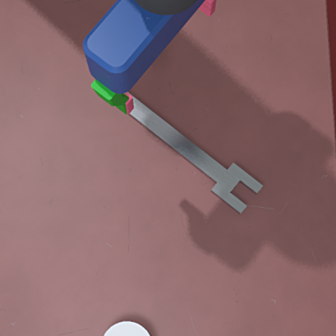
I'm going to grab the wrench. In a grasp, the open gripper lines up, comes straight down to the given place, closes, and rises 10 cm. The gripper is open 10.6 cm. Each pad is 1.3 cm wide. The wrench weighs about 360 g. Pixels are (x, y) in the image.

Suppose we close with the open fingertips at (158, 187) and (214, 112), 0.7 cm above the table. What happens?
It's held firmly, and lifts cleanly.
